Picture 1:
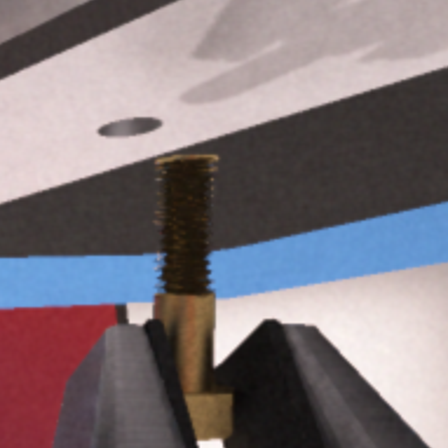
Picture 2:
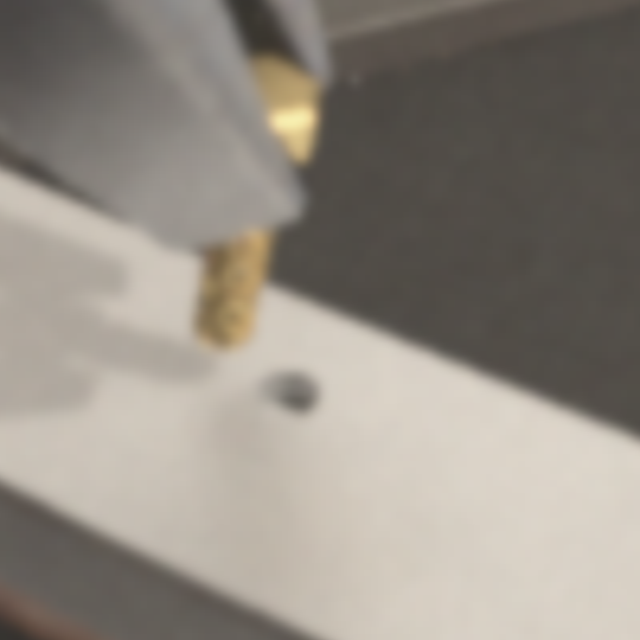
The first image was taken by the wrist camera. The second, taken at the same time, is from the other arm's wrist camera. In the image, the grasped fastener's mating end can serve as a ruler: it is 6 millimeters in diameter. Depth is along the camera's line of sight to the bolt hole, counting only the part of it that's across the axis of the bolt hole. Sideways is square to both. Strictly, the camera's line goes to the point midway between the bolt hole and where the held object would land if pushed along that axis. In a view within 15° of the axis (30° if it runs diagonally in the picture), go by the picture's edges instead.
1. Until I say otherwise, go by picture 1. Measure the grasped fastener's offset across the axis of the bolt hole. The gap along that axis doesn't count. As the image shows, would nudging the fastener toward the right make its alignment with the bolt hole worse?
Yes
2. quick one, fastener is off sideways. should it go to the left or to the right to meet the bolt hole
to the left
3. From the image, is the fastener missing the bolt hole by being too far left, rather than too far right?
No
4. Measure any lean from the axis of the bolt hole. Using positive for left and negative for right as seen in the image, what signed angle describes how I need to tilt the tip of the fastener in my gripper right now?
3°
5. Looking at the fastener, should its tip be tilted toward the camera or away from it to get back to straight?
away
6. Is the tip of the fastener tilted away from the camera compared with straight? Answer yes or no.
no
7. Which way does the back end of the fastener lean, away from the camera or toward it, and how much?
Away from the camera, 12 degrees.
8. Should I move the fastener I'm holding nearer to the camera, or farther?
I should move it farther.
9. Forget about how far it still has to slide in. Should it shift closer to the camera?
No
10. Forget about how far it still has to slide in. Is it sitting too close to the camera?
Yes
